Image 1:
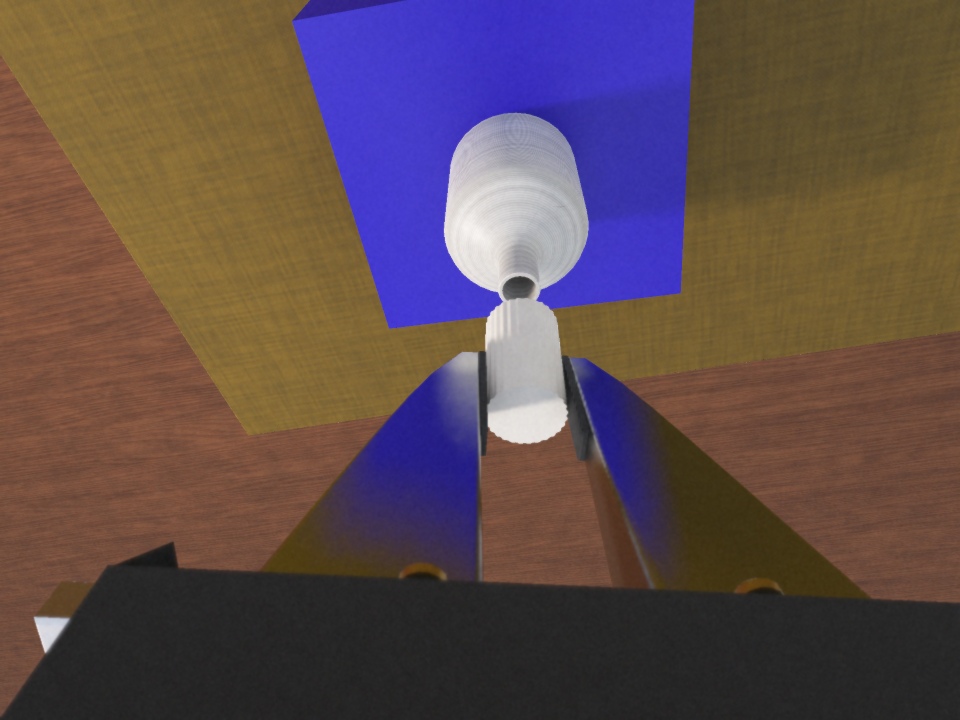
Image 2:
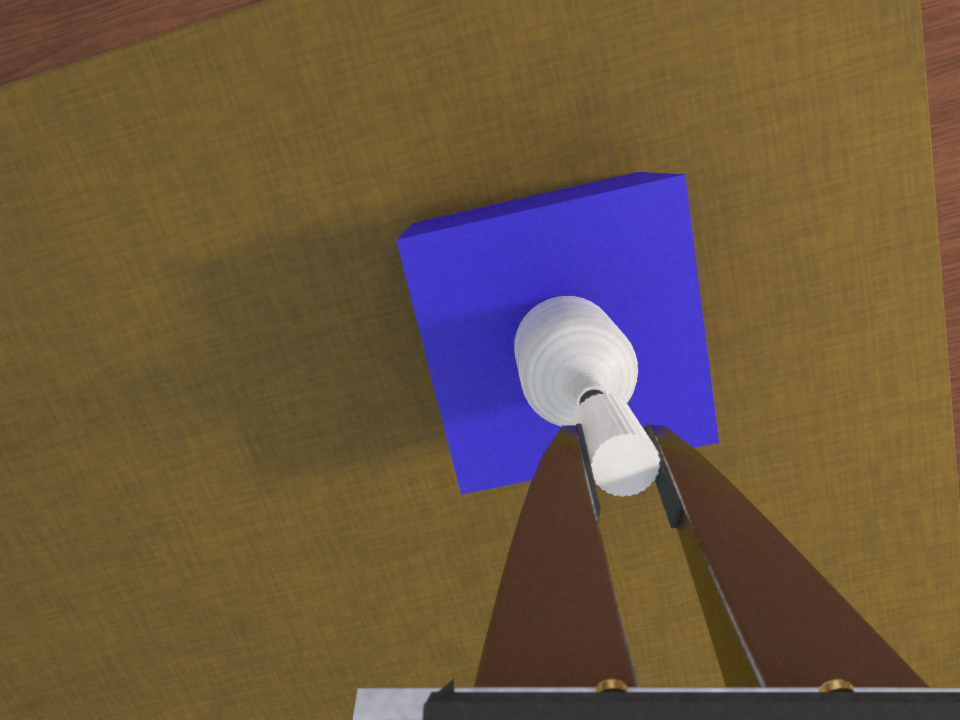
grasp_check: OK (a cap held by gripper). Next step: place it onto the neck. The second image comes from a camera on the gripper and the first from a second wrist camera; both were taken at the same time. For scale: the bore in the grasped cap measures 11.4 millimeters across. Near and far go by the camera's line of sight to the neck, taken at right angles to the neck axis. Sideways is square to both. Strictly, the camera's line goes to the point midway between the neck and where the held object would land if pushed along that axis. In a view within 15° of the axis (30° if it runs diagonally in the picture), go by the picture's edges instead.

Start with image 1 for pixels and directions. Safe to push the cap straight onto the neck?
Yes. It's lined up and straight, so slide it straight on.
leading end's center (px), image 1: [521, 327]
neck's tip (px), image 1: [519, 290]
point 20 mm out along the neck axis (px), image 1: [522, 339]
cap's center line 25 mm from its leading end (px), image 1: [525, 399]
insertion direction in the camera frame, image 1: [0.02, -0.65, 0.76]
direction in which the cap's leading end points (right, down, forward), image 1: [0.02, -0.65, 0.76]
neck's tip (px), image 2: [593, 402]
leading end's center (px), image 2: [602, 420]
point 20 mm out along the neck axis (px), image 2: [605, 427]
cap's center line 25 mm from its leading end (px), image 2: [621, 457]
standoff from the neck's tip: 15.4 mm
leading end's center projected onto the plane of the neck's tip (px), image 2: [593, 402]
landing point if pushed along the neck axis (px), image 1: [519, 290]
